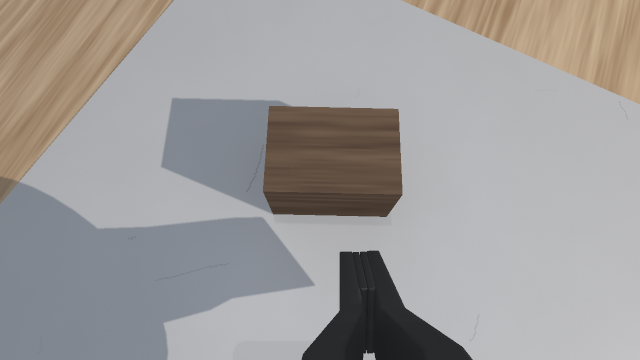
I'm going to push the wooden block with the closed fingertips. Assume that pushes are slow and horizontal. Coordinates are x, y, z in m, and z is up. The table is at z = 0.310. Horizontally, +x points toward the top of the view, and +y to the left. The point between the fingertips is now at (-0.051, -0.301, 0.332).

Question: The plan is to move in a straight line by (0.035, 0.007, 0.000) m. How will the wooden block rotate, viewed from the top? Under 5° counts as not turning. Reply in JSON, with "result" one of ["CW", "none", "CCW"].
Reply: {"result": "none"}

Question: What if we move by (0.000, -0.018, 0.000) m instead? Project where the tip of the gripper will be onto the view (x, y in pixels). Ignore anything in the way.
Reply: (414, 281)
